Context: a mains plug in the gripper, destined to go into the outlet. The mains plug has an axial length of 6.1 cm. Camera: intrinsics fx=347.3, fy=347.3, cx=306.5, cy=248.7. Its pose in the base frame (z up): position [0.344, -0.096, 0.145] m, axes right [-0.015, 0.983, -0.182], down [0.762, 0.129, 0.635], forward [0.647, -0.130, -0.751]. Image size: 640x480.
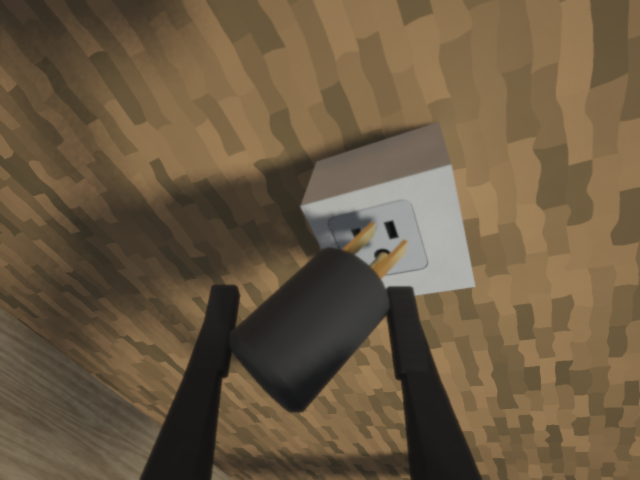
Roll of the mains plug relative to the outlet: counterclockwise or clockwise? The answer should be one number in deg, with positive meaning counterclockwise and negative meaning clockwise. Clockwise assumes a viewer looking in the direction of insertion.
-23.1

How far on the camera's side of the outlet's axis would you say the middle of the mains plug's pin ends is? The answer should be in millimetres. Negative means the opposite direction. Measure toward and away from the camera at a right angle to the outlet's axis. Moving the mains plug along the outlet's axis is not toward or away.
+7.3

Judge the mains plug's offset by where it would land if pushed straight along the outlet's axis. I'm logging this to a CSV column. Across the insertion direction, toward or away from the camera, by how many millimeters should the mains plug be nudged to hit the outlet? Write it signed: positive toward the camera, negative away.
-7.3

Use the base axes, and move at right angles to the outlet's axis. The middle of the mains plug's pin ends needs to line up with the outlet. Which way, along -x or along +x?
+x

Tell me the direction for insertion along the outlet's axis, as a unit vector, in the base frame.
[0.00, 0.00, -1.00]

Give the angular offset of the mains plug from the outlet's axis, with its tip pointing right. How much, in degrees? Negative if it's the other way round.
+34.0

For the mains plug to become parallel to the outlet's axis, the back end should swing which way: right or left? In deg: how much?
Right, 34.0°

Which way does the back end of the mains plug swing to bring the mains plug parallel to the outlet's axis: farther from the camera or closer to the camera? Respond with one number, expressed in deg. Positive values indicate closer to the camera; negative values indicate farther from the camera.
+8.6

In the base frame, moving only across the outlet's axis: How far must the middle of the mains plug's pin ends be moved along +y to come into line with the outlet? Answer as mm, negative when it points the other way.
-2.4

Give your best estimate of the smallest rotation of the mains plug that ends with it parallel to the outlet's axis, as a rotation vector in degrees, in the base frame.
[-33, -12, 0]
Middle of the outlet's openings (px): (378,243)
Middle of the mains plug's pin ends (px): (387,246)
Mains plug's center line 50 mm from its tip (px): (287,349)
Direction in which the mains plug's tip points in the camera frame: [0.68, -0.60, 0.42]
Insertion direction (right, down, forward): [0.18, -0.63, 0.75]
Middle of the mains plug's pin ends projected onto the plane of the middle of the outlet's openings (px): (388,228)
